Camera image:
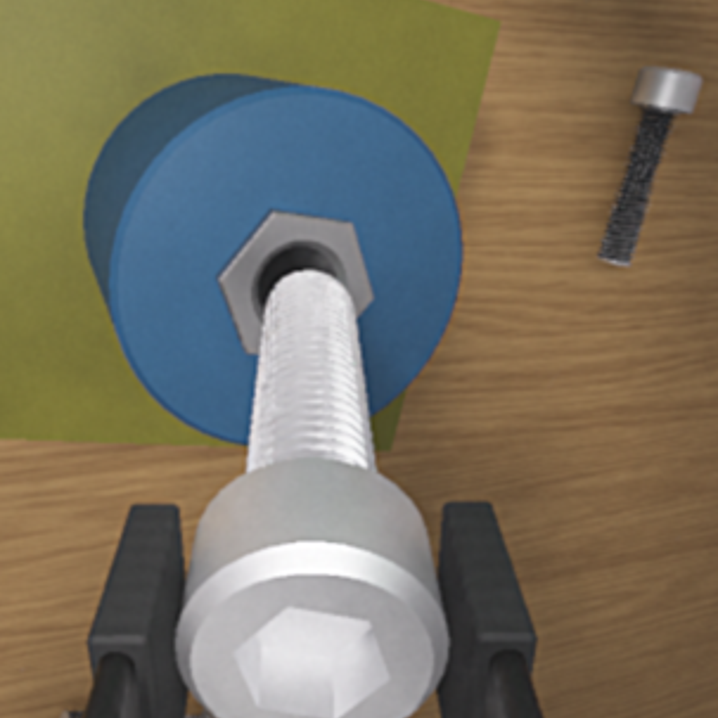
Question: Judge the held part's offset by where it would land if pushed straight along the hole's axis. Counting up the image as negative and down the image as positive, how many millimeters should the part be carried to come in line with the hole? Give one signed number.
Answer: +1.1 mm
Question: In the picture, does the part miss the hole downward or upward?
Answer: It misses upward in the picture.
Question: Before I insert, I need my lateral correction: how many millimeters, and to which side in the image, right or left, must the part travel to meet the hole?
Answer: 4.3 mm, right
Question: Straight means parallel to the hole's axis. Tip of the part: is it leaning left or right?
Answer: Right.
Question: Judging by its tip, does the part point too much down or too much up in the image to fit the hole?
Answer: up
